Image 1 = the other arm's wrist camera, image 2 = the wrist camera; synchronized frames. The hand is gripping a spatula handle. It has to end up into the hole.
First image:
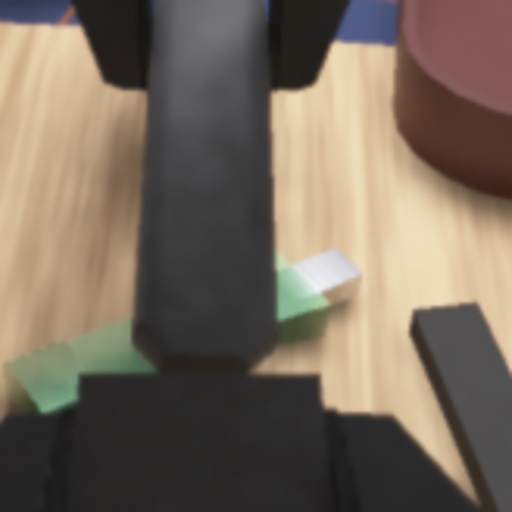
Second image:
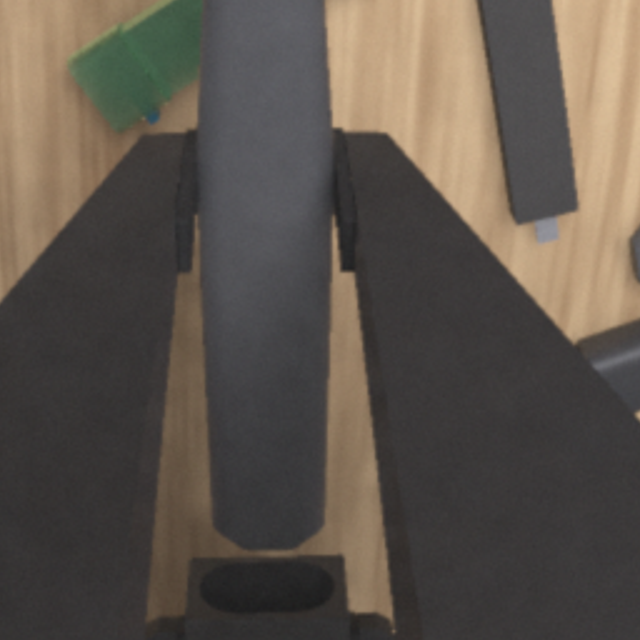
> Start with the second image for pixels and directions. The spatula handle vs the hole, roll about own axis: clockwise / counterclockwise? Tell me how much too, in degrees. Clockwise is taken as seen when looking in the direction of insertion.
0°
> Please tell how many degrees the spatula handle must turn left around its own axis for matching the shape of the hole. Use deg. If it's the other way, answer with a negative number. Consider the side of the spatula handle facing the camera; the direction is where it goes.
0
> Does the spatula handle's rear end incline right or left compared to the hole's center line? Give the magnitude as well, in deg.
1° right
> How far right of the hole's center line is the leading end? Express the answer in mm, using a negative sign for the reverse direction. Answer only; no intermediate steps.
0.5
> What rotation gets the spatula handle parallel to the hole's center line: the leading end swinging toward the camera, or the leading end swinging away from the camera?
toward
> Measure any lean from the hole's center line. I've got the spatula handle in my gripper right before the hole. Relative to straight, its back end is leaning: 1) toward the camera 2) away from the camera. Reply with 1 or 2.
1
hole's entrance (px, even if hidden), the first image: [199, 427]
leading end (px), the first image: [204, 368]
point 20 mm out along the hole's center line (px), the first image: [199, 299]
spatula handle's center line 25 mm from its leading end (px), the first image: [207, 205]
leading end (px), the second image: [268, 539]
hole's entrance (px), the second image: [266, 586]
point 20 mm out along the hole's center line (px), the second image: [263, 478]
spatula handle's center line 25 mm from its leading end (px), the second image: [267, 406]
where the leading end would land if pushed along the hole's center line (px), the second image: [270, 585]
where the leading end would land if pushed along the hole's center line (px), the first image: [204, 428]
